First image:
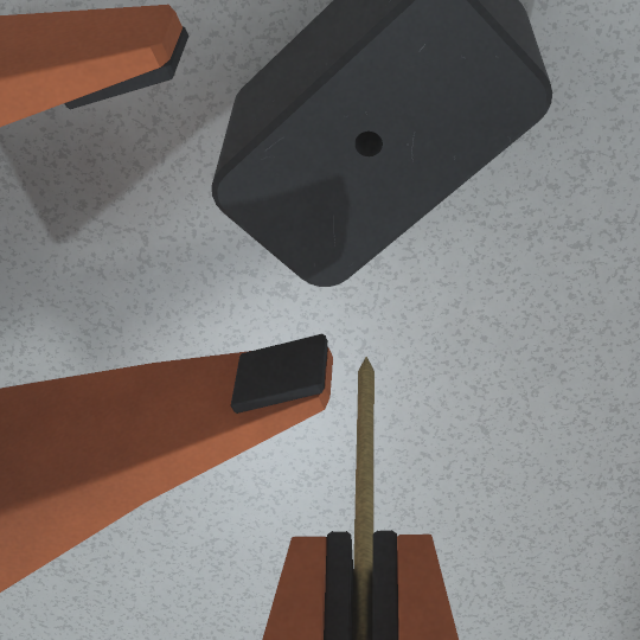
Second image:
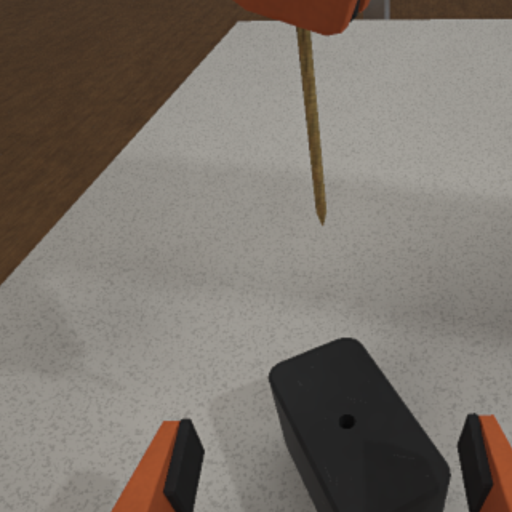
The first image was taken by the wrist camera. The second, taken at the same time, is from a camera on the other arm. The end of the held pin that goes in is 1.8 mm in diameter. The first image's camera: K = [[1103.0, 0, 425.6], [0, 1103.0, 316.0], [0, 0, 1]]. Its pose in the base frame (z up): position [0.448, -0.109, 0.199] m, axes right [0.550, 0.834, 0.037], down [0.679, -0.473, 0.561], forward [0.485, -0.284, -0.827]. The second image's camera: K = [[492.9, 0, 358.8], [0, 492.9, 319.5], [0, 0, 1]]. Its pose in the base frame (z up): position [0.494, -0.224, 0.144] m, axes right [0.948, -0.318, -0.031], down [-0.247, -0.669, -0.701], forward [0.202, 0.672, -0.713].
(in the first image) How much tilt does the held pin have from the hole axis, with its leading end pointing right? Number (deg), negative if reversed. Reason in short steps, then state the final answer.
Leading end at (366, 357)
30 mm back along its center line: (363, 547)
If it were straight, that would be at (363, 547)
The difference has a component of 0.0 px right
At about 10.71 px/mm, that's 0.0 / 10.71 = 0.0 mm
Its tail end leans asin(0.0 / 30) = 0° that way
Answer: 0
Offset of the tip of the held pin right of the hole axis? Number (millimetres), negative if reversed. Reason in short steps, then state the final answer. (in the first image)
Leading end at (366, 357), hole at (368, 144)
Gap along the axis ≈ 60.2 mm
Pushed straight in, it lands at (369, 136)
Its miss has a component of 0.7 px right
Scale that way ≈ 6.2 px/mm
Offset = 0.7 / 6.2 = 0.1 mm
Answer: 0.1
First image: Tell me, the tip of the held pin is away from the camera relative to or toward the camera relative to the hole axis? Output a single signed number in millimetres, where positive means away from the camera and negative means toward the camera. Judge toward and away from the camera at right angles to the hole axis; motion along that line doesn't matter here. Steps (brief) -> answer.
The first image: leading end at (366, 357), hole at (368, 144)
The second image: leading end at (322, 225), hole at (346, 421)
Let g be the gap along the axis, d the offset away from the first image's camera, and s the offset to the right in the first image
s ≈ 0.1 mm
In the first image it looks 24.5 mm out along the axis: 0.43 g + 0.9 d = 24.5
In the second image it looks 33.3 mm out along the axis: 0.54 g - 0.32 d + 0.77 s = 33.3
Solving: g = 60.5 mm, d = -1.7 mm
Answer: -1.7
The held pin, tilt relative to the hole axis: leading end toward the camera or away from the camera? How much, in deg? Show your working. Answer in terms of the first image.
If it were straight, the held pin would be seen about 36° from end-on
It's seen about 36° from end-on
Its tail end leans 36 - 36 = 0°
Answer: 0°
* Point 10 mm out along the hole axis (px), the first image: (368, 172)
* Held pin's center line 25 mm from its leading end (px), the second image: (307, 71)
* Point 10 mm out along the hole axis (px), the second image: (344, 398)
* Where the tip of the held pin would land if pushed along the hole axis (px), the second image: (342, 420)
